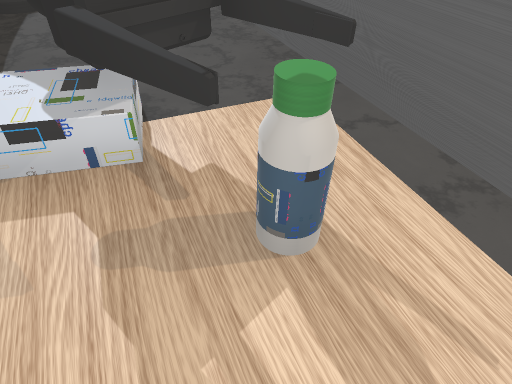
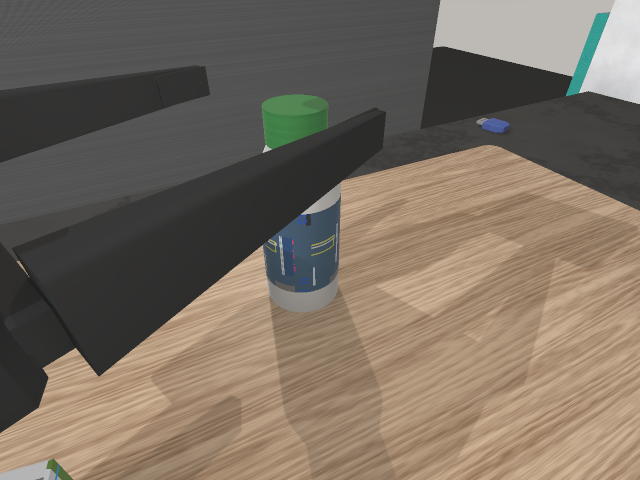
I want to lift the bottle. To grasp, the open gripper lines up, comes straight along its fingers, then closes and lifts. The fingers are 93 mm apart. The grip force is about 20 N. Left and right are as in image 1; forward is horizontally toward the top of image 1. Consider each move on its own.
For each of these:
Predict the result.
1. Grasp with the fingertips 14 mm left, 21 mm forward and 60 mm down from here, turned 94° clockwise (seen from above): A finger hits the bottle on the way in.
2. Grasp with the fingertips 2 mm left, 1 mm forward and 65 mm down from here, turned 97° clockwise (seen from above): It's held firmly, and lifts cleanly.
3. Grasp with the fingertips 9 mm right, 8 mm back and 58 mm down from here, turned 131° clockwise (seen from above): It's held firmly, and lifts cleanly.
